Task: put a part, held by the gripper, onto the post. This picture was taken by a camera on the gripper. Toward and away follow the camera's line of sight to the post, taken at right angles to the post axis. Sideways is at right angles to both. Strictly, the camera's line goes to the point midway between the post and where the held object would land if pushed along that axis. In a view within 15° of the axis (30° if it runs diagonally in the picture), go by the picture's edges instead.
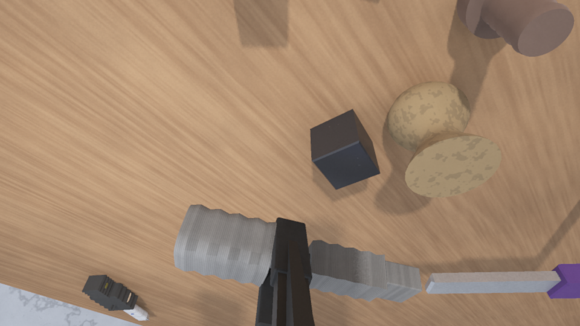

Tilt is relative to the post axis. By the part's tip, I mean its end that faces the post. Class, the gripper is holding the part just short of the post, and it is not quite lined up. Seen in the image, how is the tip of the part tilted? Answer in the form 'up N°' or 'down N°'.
down 12°

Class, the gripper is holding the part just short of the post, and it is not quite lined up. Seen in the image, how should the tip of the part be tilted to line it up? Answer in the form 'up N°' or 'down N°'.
up 12°

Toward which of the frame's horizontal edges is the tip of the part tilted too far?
Toward the bottom edge

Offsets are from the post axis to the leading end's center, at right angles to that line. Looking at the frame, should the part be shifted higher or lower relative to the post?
Higher

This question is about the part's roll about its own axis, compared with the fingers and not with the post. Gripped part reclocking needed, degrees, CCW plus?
+31°

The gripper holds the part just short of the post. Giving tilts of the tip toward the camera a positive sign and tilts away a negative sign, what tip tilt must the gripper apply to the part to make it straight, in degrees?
+15°

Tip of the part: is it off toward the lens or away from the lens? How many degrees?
Away from the lens, 15°
